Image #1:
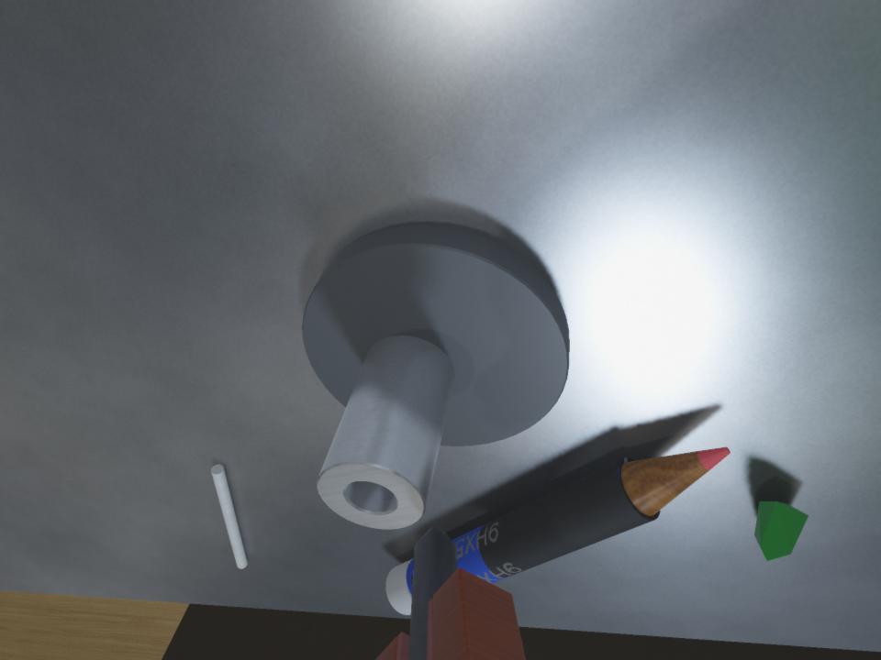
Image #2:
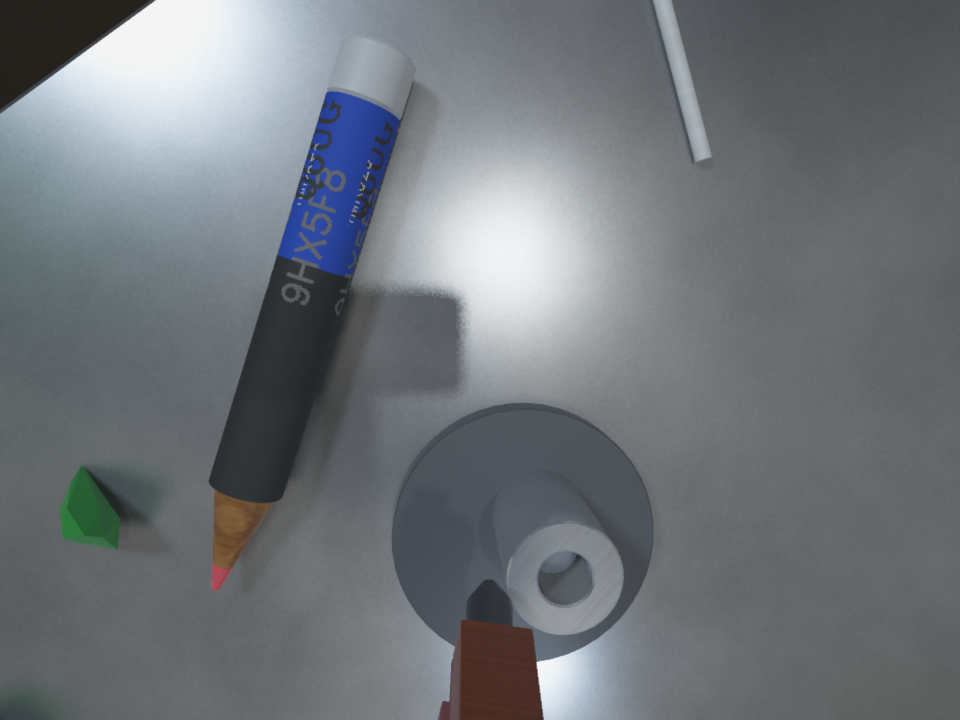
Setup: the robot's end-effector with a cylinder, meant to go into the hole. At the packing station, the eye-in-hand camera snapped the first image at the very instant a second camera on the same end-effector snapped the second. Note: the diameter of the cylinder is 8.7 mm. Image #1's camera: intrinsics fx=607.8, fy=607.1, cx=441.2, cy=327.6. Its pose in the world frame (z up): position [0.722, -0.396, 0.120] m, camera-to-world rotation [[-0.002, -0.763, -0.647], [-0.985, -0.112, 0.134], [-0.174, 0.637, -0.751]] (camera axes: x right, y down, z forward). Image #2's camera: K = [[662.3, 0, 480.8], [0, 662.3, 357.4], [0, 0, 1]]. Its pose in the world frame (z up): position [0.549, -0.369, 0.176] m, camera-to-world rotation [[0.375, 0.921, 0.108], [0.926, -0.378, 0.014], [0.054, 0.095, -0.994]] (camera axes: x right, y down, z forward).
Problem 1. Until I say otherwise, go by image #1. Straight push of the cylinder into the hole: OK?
Not yet. Swing the cylinder's tail end 7 deg to the left and 18 deg away from the viewer, pivoting on its tip. Move the cylinder 15 mm to the left and 3 mm toward the viewer. Then push it straight in.
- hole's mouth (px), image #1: (370, 498)
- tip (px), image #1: (435, 532)
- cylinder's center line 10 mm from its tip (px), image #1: (435, 568)
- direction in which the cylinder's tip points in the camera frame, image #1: [0.00, -0.41, 0.91]
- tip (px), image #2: (488, 585)
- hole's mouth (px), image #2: (565, 579)
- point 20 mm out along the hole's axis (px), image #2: (586, 629)
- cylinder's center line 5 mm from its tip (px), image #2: (489, 604)
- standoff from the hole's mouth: 2 mm
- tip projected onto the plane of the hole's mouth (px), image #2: (488, 581)
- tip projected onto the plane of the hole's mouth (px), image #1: (437, 524)
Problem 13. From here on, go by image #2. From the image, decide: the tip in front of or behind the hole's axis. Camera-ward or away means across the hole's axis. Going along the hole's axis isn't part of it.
in front
